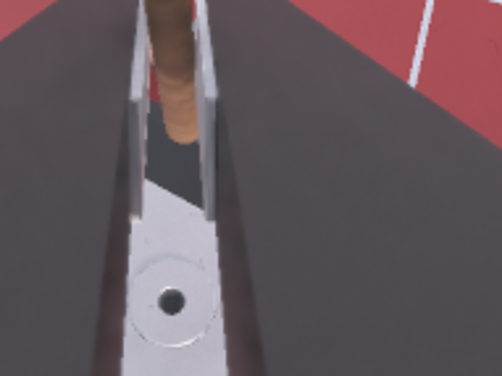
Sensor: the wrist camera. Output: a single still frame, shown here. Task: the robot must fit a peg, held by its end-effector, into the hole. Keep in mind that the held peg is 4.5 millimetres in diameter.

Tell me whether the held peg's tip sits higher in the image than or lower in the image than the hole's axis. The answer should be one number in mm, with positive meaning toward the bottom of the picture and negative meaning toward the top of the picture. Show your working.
Tip at (184, 126), hole at (171, 301)
Gap along the axis ≈ 86.9 mm
Pushed straight in, it lands at (179, 314)
Its miss has a component of 12.9 px toward the bottom of the picture
Scale that way ≈ 5.69 px/mm
Offset = 12.9 / 5.69 = 2.3 mm
Answer: +2.3
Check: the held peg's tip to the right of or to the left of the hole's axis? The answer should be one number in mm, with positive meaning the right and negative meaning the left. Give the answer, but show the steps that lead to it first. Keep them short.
Tip at (184, 126), hole at (171, 301)
Gap along the axis ≈ 86.9 mm
Pushed straight in, it lands at (179, 314)
Its miss has a component of 7.3 px to the right
Scale that way ≈ 5.55 px/mm
Offset = 7.3 / 5.55 = 1.3 mm
Answer: +1.3
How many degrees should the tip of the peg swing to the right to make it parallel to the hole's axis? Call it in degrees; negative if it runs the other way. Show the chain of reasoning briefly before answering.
Tip at (184, 126)
20 mm back along its center line: (173, 48)
If it were straight, that would be at (187, 49)
The difference has a component of 13.5 px to the left
At about 9.84 px/mm, that's 13.5 / 9.84 = 1.4 mm
Its tail end leans asin(1.4 / 20) = 4° that way, so its tip points to the right
Answer: -4
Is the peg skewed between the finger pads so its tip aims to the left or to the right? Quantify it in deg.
4° right
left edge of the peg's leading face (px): (165, 126)
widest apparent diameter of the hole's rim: 27 px
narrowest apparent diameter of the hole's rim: 26 px
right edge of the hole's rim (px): (184, 301)
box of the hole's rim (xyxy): [158, 288, 184, 314]
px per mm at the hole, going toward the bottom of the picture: 5.7
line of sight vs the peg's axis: 23°
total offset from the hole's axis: 2.6 mm
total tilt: 4°
